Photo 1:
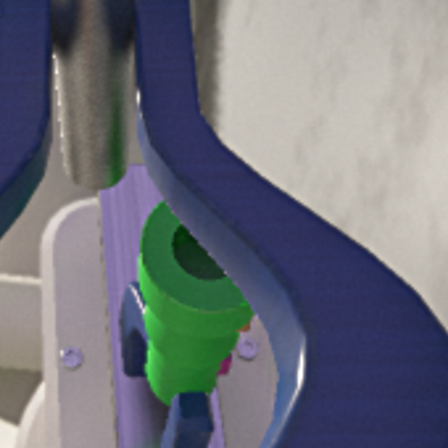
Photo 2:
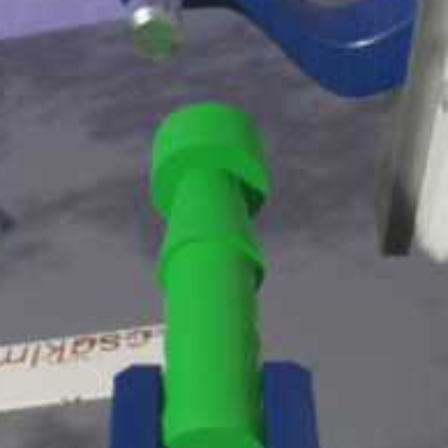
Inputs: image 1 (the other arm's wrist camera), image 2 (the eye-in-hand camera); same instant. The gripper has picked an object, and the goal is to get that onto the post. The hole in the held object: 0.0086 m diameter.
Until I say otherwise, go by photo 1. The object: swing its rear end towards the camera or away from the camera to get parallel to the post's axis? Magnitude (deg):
0.0°
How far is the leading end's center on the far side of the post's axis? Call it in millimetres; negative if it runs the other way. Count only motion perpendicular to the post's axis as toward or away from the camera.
-5
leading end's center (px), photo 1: [206, 246]
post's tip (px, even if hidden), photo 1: [96, 165]
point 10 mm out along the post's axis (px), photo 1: [97, 202]
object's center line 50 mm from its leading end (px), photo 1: [182, 369]
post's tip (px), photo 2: [153, 38]
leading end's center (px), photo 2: [208, 150]
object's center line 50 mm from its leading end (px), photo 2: [213, 432]
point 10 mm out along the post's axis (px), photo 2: [151, 78]
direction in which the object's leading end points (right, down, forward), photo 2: [0.01, -0.80, 0.60]
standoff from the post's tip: 9 mm
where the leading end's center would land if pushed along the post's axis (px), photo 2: [207, 115]
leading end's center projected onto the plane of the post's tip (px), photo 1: [212, 216]
